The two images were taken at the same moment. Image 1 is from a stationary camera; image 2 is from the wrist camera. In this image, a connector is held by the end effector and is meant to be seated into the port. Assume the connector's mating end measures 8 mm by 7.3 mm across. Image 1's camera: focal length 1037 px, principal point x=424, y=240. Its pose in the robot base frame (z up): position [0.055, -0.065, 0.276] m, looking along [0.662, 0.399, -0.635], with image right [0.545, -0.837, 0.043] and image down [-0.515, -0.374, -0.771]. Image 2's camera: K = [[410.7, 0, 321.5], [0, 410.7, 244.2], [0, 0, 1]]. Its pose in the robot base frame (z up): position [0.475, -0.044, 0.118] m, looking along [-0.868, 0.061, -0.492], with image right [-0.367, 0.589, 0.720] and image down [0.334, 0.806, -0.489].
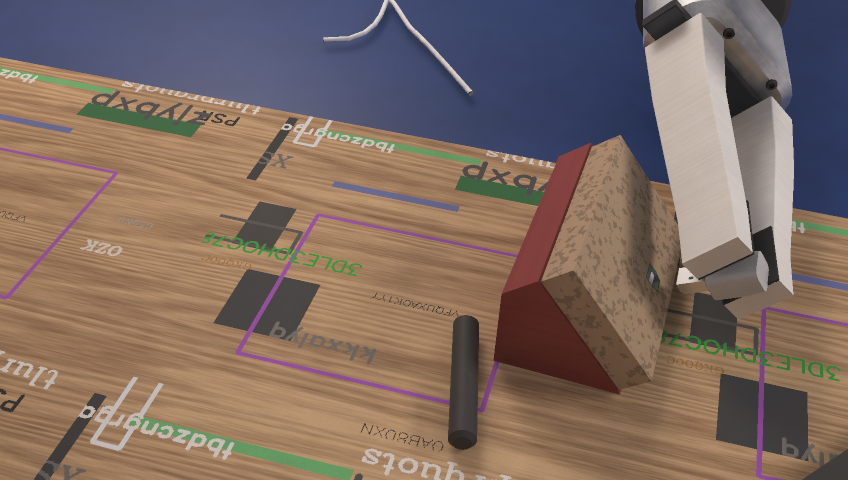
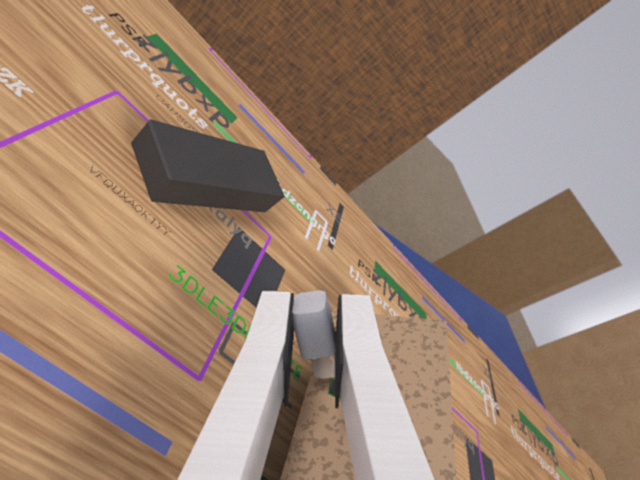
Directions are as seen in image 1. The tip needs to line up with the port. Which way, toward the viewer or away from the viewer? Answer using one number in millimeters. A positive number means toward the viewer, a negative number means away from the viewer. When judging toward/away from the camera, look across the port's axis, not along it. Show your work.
Image 1: tip at x=680, y=282, port at x=653, y=278
Image 2: tip at x=324, y=370, port at x=340, y=388
Let g be the gap along the axis, d the offset away from image 1's camera, and s the offset downward in image 1
s ≈ 4.7 mm
In image 1 it looks 9.1 mm out along the axis: 0.91 g + 0.41 d = 9.1
In image 2 it looks 6.3 mm out along the axis: 0.63 g - 0.55 d + 0.55 s = 6.3
Solving: g = 8.6 mm, d = 3.1 mm
Answer: +3.1
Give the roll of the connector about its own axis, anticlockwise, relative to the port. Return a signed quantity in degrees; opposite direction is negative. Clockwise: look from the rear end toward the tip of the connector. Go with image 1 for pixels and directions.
+11
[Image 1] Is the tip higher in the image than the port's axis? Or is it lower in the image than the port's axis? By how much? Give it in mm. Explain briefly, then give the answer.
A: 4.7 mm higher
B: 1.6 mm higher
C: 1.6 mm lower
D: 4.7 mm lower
Tip at x=680, y=282, port at x=653, y=278
Gap along the axis ≈ 8.6 mm
Pushed straight in, it lands at x=660, y=288
Its miss has a component of 12.5 px toward the bottom of the picture
Scale that way ≈ 2.65 px/mm
Offset = 12.5 / 2.65 = 4.7 mm
Answer: D
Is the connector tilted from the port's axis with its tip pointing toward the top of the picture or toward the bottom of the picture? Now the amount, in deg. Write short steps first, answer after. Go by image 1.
Tip at x=680, y=282
30 mm back along its center line: x=759, y=271
If it were straight, that would be at x=756, y=258
The difference has a component of 13.1 px toward the bottom of the picture
At about 2.8 px/mm, that's 13.1 / 2.8 = 4.7 mm
Its rear end leans asin(4.7 / 30) = 9° that way, so its tip points toward the top of the picture
Answer: Up, 9°
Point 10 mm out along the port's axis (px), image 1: x=677, y=270
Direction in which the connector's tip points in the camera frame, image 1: [-0.80, 0.16, 0.57]
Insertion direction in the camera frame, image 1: [-0.76, 0.31, 0.57]
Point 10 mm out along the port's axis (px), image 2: x=339, y=370
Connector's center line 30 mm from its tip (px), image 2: x=309, y=304
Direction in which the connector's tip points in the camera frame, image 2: [0.17, 0.89, 0.43]
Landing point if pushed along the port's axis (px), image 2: x=325, y=386
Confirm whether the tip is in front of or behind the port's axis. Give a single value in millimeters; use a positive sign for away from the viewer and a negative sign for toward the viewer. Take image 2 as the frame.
+1.3
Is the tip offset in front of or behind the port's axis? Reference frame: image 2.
Behind
